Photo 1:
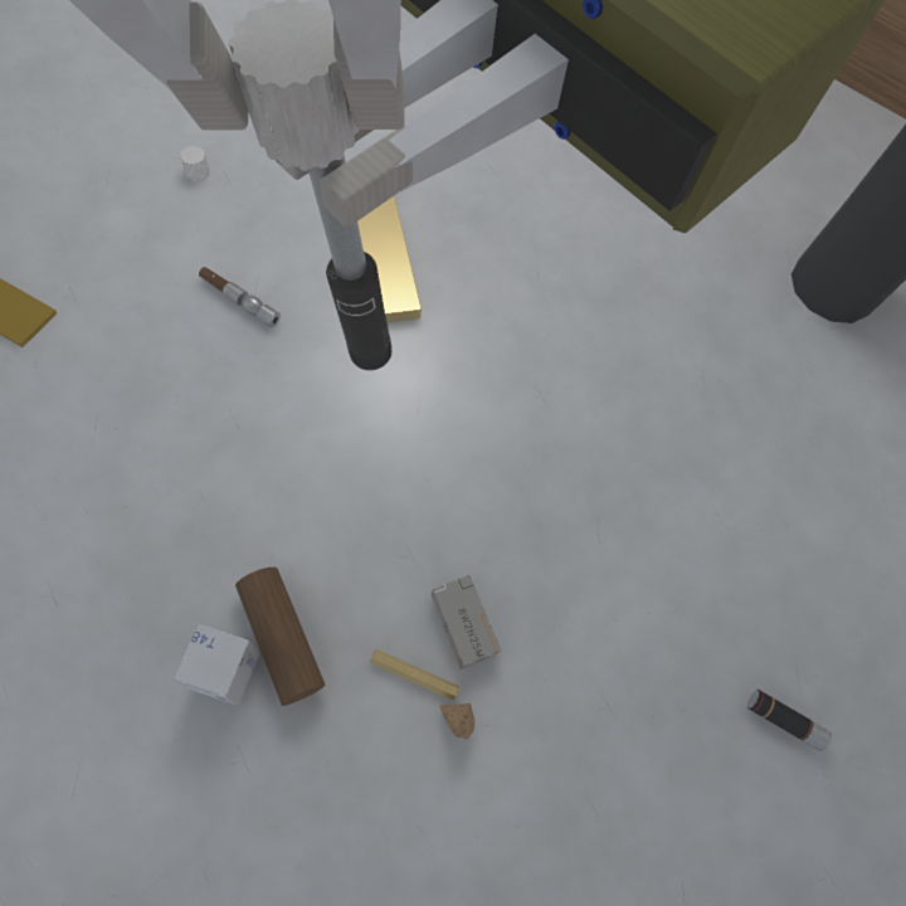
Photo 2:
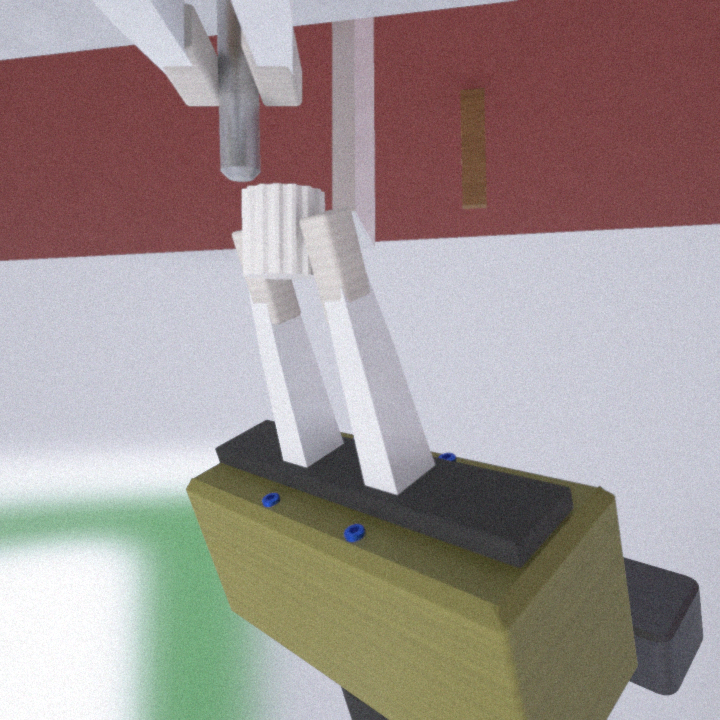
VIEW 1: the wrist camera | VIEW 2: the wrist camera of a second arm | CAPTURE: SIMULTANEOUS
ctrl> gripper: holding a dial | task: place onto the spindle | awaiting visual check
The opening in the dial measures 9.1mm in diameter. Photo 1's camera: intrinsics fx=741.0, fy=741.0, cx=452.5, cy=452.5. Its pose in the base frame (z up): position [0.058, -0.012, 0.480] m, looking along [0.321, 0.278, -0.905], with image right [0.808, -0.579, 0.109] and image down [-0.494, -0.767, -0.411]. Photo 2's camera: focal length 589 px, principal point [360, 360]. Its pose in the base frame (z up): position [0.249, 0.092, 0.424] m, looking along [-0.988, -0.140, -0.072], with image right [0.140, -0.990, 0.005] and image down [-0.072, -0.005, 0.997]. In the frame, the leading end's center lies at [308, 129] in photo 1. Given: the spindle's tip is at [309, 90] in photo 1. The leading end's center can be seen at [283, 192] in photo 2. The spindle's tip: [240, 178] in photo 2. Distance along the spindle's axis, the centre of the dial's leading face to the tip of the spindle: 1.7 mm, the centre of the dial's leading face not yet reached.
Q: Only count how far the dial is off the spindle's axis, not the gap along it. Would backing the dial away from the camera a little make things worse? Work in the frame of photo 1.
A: No
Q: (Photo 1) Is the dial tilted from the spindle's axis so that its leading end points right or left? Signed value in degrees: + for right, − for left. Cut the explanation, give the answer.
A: -0.5
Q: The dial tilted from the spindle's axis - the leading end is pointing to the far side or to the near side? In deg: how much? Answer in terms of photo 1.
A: Near side, 0.8°
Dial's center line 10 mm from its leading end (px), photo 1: [298, 87]
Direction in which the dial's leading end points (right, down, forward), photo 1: [0.00, 0.33, 0.94]
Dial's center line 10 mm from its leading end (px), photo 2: [283, 235]
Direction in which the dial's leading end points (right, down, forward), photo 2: [0.00, -1.00, -0.07]
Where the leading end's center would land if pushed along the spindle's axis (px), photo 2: [283, 185]
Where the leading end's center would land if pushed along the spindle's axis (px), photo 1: [309, 135]
